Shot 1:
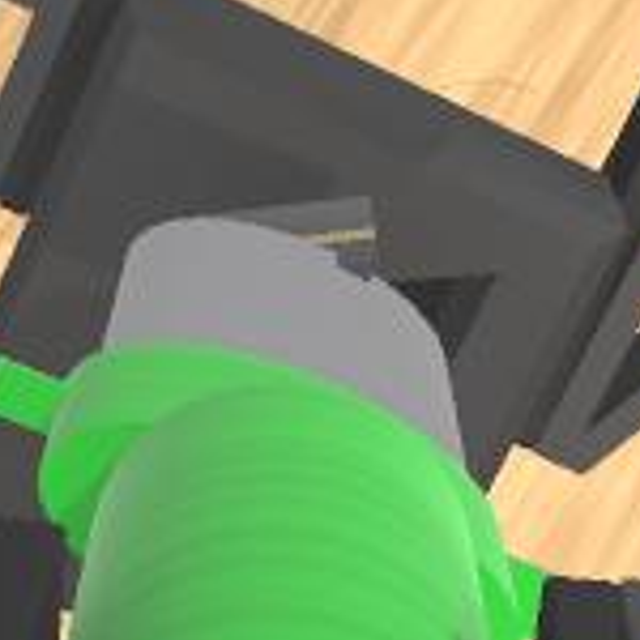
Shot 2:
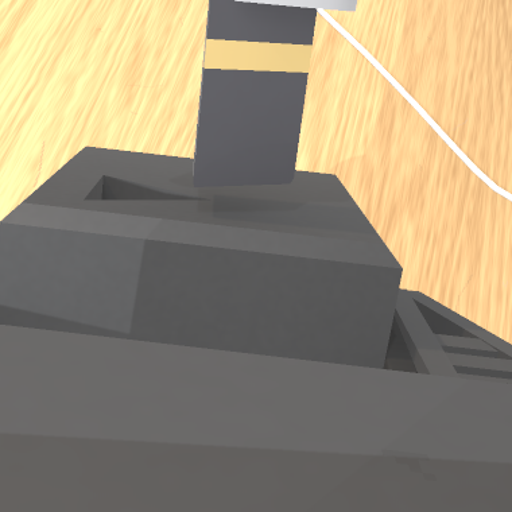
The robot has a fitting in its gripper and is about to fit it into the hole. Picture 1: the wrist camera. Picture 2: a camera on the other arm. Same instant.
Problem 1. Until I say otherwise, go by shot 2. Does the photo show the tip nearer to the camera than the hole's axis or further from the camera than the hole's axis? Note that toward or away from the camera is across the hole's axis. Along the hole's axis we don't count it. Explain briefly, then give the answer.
Shot 2: tip at [226, 178], hole at [133, 191]
Shot 1: tip at [287, 254], hole at [395, 340]
Let g be the gap along the axis, d the offset away from shot 2's camera, and s the offset to the right in shot 2
s ≈ 8.1 mm
In shot 2 it looks 1.9 mm out along the axis: 0.98 g + 0.19 d - 0.01 s = 1.9
In shot 1 it looks -5.1 mm out along the axis: 0.27 g + 0.87 d - 0.41 s = -5.1
Solving: g = 2.6 mm, d = -2.8 mm
Answer: nearer
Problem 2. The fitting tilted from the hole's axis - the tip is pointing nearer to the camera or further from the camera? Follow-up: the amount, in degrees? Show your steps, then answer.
Tip at [226, 178]
10 mm back along its center line: [239, 58]
If it were straight, that would be at [241, 58]
The difference has a component of 0.3 px nearer to the camera
At about 0.78 px/mm, that's 0.3 / 0.78 = 0.4 mm
Its tail end leans asin(0.4 / 10) = 2° that way, so its tip points further from the camera
Answer: further, 2 degrees
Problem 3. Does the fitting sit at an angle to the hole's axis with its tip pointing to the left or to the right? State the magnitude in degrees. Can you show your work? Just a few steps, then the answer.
Tip at [226, 178]
10 mm back along its center line: [239, 58]
If it were straight, that would be at [241, 58]
The difference has a component of 1.8 px to the left
At about 12.07 px/mm, that's 1.8 / 12.07 = 0.1 mm
Its tail end leans asin(0.1 / 10) = 1° that way, so its tip points to the right
Answer: right, 1 degree
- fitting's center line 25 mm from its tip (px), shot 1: [285, 366]
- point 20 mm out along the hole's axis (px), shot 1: [397, 446]
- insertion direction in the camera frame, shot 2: [-0.10, 0.94, 0.33]
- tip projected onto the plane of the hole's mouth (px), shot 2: [222, 206]
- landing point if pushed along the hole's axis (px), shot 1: [289, 243]
